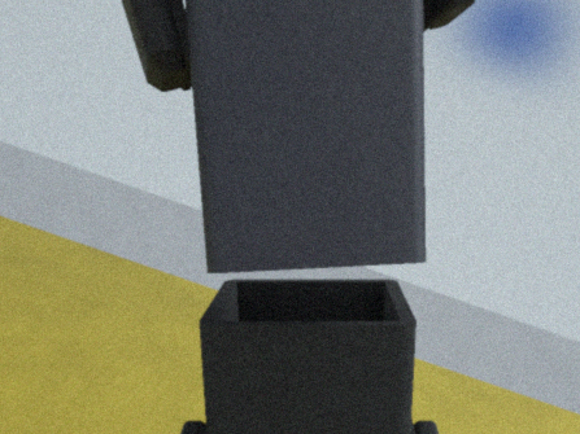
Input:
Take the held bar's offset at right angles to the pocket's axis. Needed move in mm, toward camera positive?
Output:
-19 mm

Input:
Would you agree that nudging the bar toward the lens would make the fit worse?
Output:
Yes

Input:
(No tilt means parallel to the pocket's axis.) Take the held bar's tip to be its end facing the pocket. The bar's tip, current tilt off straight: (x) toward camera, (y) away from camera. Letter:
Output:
x

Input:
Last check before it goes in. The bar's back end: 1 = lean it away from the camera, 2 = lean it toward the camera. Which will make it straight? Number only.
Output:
2

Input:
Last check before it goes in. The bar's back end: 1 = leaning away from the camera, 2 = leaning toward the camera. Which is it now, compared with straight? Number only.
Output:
1

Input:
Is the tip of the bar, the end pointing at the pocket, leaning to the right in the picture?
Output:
Yes

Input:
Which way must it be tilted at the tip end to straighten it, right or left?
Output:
left

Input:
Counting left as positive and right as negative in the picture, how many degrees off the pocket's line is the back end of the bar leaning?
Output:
2°
